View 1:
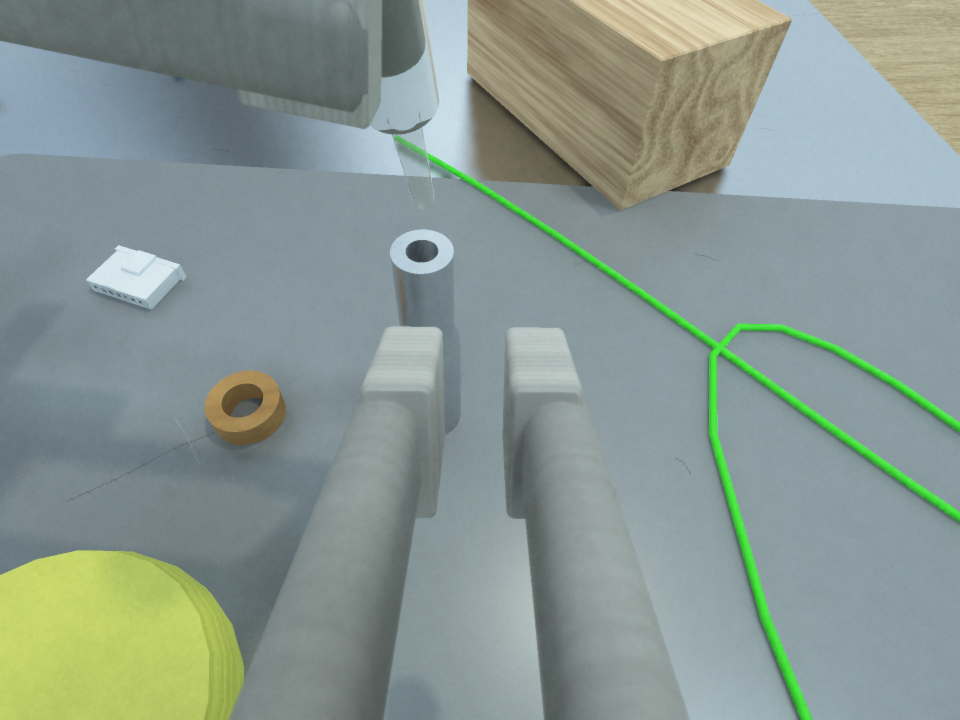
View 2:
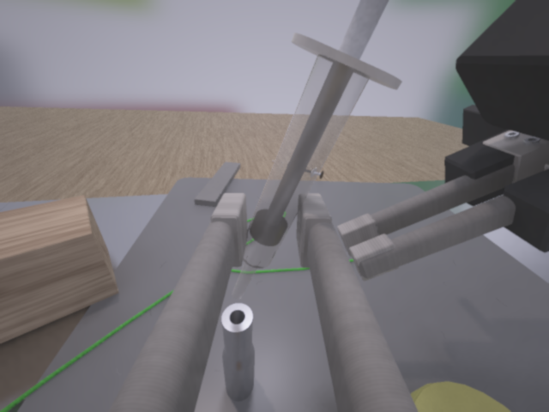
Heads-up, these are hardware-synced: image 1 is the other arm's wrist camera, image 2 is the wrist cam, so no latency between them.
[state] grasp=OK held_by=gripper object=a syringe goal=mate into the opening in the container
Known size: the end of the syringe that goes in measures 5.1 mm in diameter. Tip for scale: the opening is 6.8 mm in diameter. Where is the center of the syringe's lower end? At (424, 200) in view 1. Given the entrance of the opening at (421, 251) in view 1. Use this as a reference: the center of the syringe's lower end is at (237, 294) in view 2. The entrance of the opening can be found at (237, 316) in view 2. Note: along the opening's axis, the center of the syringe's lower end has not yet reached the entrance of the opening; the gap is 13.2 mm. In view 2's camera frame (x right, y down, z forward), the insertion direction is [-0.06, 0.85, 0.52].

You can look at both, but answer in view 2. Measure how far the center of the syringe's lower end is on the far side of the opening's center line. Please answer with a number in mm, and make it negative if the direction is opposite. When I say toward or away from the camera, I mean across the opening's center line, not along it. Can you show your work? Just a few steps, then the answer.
View 2: lower end at (237, 294), opening at (237, 316)
View 1: lower end at (424, 200), opening at (421, 251)
Let g be the gap along the axis, d the offset away from view 2's camera, and s the offset to the right in view 2
s ≈ 0.3 mm
In view 2 it looks 8.1 mm out along the axis: 0.54 g + 0.84 d = 8.1
In view 1 it looks 9.4 mm out along the axis: 0.73 g - 0.04 d - 0.68 s = 9.4
Solving: g = 13.2 mm, d = 1.1 mm
Answer: 1.1
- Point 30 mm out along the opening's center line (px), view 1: (412, 117)
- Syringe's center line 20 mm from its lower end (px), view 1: (405, 124)
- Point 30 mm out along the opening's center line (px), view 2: (235, 267)
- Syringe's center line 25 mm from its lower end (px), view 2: (256, 253)
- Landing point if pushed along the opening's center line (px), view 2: (237, 314)
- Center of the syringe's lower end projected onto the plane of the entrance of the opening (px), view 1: (427, 251)
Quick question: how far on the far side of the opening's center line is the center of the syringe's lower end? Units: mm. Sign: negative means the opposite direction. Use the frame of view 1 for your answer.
-0.3
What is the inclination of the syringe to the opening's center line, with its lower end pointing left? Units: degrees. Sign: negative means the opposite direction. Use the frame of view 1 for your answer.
-6
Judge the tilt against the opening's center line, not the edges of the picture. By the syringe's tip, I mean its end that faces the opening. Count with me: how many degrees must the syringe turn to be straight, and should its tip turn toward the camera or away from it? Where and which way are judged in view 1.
16 degrees, toward the camera.
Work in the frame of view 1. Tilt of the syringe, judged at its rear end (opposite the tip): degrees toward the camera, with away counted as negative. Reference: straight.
16°
